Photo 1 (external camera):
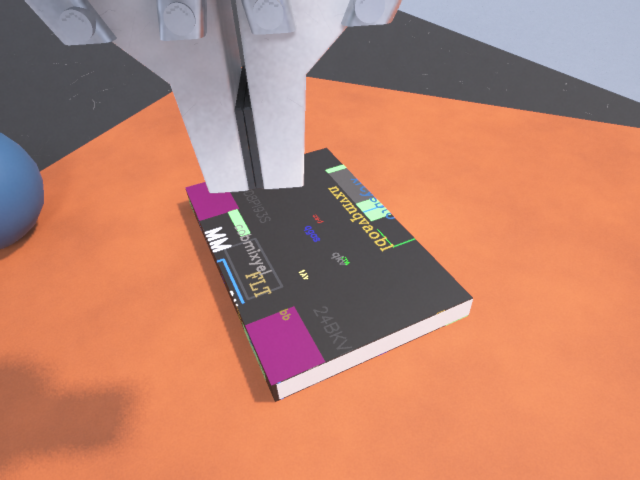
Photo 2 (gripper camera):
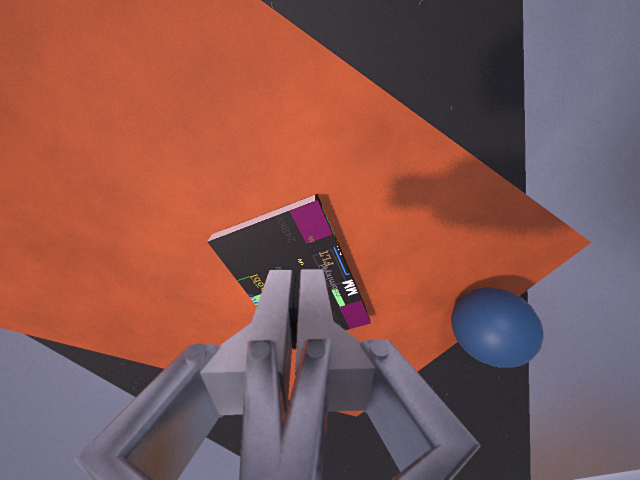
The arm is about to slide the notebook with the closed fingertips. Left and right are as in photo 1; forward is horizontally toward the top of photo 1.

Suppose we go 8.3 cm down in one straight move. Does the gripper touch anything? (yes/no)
no
